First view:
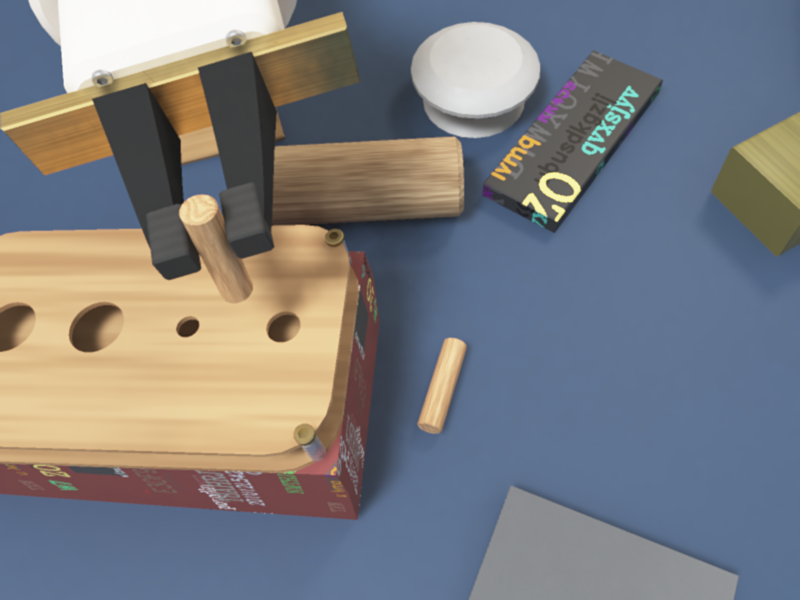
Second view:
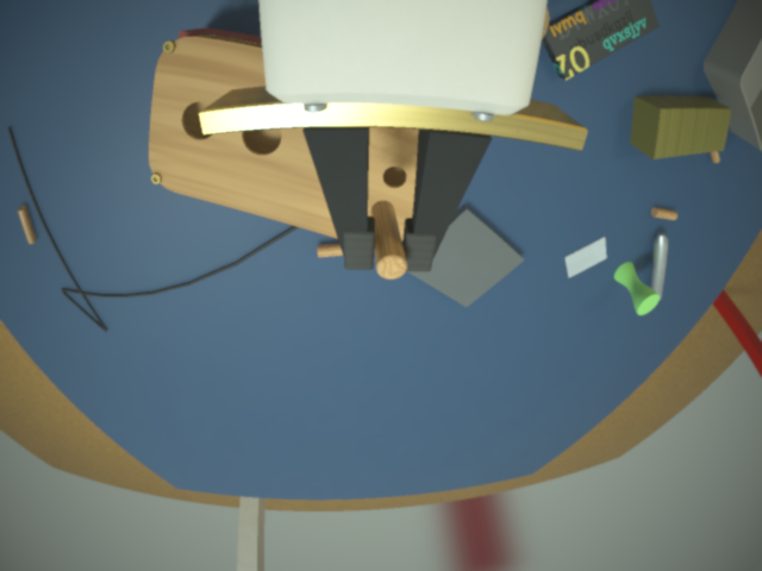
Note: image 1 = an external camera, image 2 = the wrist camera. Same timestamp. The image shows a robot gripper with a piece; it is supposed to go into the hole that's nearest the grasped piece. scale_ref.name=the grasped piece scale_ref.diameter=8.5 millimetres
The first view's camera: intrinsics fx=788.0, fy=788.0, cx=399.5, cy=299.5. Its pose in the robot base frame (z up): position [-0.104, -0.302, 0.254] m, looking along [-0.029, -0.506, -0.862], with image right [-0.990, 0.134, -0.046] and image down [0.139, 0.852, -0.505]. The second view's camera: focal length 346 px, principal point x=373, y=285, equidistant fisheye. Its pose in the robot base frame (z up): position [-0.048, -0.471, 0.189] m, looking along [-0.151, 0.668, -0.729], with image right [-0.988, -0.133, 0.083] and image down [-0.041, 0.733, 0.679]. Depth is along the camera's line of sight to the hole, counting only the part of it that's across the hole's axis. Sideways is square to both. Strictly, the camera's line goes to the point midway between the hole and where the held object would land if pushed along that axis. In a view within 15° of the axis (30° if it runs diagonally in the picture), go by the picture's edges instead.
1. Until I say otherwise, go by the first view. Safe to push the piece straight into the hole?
No. Tilt the piece's back end 4 degrees left, pivoting on its tip. Move the piece 5 mm right. Then guide it straight in.
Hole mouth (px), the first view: x=283, y=326
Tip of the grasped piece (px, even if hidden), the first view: x=237, y=290
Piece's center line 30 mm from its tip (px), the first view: x=202, y=217
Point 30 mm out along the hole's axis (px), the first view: x=250, y=269
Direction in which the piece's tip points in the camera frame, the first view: [0.08, 0.53, 0.85]
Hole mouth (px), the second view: x=394, y=177
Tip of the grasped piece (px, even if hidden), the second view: x=382, y=210
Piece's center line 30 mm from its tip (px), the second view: x=390, y=261
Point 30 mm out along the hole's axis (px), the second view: x=397, y=211
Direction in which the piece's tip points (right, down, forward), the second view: [-0.06, -0.66, 0.75]
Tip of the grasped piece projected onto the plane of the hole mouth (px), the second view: x=382, y=181
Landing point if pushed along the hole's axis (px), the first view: x=267, y=337

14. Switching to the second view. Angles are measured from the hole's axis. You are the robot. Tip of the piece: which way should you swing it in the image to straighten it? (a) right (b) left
a

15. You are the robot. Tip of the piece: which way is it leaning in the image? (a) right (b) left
b
